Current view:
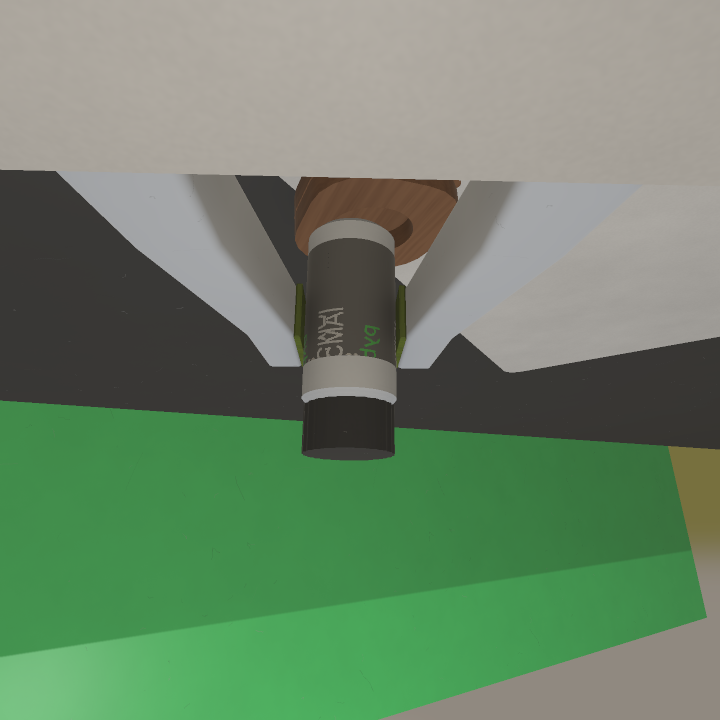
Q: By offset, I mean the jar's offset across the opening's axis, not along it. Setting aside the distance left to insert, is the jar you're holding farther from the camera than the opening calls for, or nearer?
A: Nearer

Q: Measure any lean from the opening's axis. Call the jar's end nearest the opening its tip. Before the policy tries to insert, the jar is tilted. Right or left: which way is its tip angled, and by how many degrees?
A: Right, 3 degrees

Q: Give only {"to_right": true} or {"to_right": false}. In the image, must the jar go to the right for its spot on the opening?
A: {"to_right": true}

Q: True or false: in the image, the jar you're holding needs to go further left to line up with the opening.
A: False

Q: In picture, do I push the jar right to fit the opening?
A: Yes
